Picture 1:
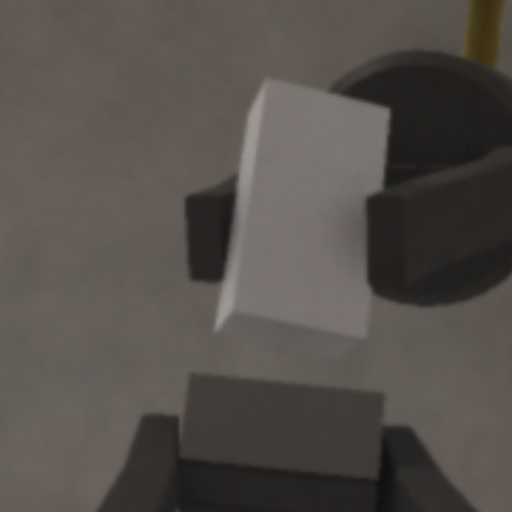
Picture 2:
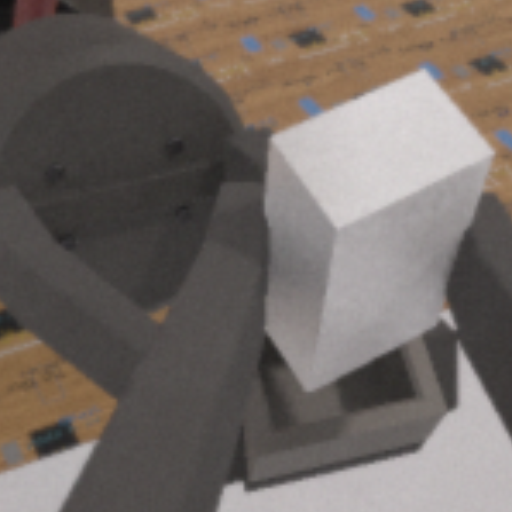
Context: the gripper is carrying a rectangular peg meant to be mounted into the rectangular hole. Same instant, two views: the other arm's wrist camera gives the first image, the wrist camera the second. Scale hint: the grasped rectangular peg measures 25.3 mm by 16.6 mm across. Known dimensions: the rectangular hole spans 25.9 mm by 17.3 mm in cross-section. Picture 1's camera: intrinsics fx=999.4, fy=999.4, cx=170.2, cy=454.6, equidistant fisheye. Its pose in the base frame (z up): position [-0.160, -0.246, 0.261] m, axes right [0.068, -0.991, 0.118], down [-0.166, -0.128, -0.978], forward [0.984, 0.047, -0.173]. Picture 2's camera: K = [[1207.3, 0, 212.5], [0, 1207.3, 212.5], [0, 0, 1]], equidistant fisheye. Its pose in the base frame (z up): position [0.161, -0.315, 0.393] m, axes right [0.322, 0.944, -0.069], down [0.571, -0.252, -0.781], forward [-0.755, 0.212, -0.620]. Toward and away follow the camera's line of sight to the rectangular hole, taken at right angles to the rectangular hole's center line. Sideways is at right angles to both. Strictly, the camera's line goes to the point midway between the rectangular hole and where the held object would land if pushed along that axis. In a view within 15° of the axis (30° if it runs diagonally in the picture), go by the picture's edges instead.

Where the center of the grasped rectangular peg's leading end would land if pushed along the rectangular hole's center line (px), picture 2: (334, 349)
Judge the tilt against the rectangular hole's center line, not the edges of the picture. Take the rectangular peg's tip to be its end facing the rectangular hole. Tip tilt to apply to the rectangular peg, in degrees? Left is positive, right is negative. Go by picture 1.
-2°
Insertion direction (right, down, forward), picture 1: [-0.14, 0.96, -0.24]
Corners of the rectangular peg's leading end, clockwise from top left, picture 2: (255, 314), (381, 251), (436, 325), (307, 393)
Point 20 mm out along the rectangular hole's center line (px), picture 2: (353, 320)
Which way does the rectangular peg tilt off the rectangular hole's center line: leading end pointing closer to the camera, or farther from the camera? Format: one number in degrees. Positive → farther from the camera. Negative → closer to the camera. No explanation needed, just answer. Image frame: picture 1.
6
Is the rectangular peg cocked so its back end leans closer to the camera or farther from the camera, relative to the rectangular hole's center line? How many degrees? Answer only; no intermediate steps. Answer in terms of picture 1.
Closer, 6°
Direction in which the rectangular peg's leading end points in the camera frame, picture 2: [-0.01, 0.56, 0.83]
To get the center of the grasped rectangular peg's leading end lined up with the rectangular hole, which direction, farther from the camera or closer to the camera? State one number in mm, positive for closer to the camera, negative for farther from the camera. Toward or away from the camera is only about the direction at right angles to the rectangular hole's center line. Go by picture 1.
-3.1
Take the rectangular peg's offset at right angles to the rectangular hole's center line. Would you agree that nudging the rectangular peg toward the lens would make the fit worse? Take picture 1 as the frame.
Yes
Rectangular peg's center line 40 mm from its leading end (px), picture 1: (313, 146)
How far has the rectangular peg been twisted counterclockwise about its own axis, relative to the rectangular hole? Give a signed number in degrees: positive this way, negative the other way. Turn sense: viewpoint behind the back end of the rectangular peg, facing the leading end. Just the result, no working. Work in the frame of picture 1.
15
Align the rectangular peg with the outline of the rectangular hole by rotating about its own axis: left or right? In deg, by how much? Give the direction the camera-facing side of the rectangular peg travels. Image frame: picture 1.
Left, 15°
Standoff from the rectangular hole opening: 12.6 mm
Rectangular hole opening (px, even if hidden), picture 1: (286, 404)
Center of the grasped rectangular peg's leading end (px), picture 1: (288, 335)
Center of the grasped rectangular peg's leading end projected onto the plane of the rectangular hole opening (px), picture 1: (281, 399)
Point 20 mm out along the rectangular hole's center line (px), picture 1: (296, 306)
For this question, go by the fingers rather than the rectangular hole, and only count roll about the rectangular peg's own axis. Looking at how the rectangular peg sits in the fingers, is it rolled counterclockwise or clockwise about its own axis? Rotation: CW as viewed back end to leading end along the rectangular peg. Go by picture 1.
Counterclockwise
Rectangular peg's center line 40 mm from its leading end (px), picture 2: (376, 180)
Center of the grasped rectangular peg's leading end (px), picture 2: (346, 320)
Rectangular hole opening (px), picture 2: (334, 366)
